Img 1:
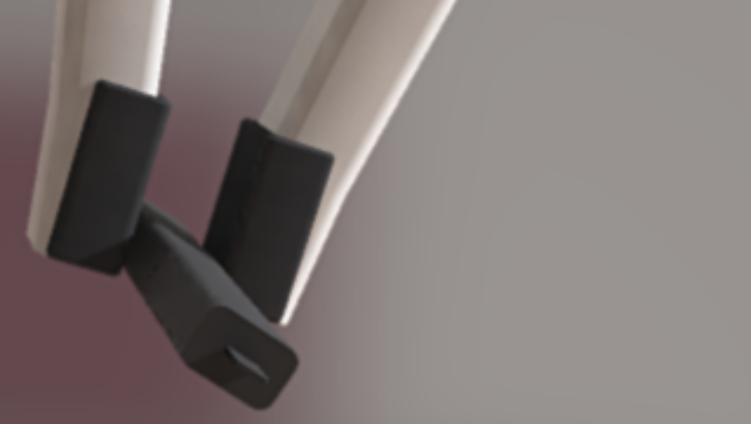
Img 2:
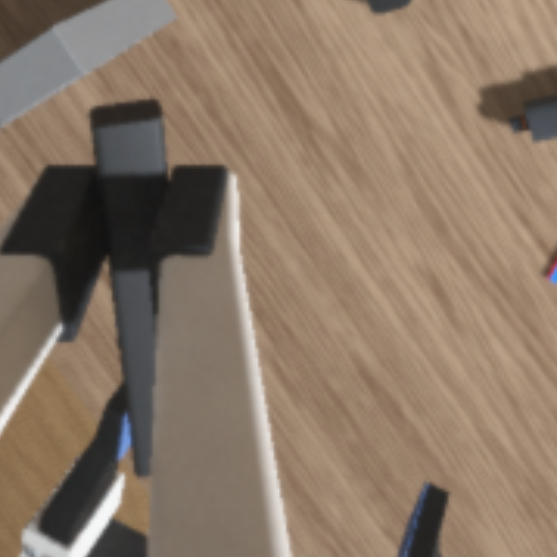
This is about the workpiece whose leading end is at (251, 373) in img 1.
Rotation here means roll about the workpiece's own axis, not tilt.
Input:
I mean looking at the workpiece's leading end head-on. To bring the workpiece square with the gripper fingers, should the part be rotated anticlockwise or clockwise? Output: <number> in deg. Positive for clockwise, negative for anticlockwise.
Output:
-17

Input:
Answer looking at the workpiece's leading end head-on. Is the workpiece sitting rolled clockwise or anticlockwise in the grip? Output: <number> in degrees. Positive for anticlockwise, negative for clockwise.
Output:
-17
